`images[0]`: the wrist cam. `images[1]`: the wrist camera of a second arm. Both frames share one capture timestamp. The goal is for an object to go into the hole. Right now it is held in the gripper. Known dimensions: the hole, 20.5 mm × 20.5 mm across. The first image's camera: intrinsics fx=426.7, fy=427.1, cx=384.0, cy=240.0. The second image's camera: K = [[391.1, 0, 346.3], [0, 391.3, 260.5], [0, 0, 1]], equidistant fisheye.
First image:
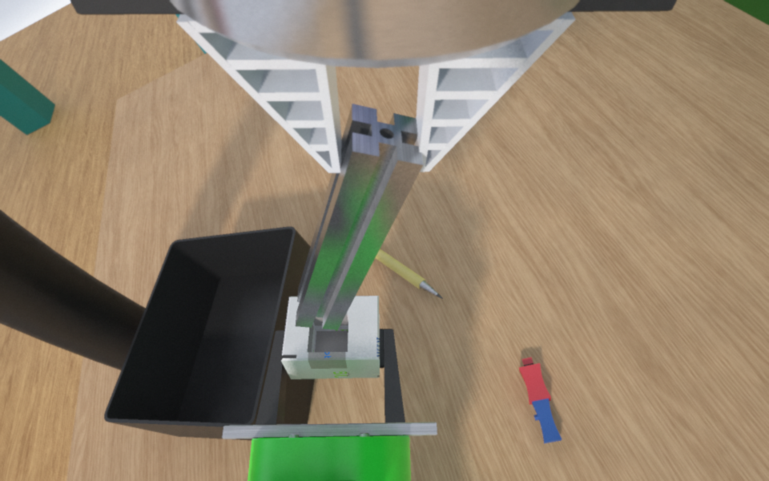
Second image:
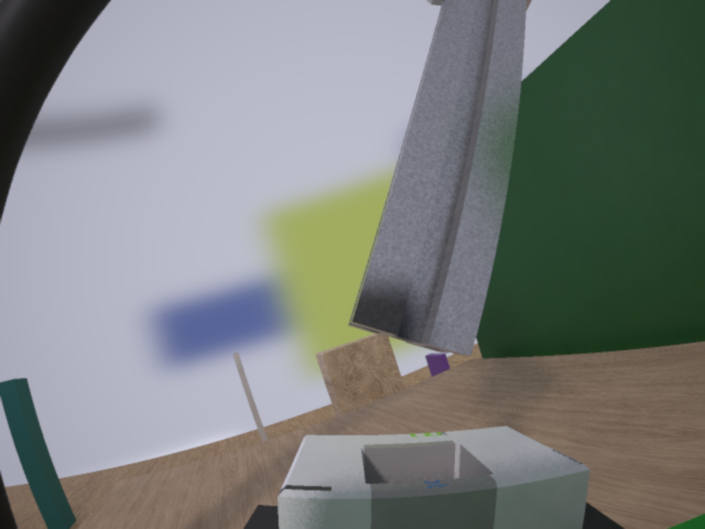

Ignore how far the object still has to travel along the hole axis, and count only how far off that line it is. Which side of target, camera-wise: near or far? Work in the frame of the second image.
Far.

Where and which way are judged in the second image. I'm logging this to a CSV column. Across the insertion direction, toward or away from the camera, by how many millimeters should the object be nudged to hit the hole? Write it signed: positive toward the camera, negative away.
2.2

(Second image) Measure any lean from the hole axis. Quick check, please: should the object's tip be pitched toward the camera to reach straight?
No

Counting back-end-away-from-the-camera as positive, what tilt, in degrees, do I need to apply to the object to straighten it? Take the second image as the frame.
-3 degrees

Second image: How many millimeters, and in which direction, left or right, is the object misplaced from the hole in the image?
3.4 mm, left

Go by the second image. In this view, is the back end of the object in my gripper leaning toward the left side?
No

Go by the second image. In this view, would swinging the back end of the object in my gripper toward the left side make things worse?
No
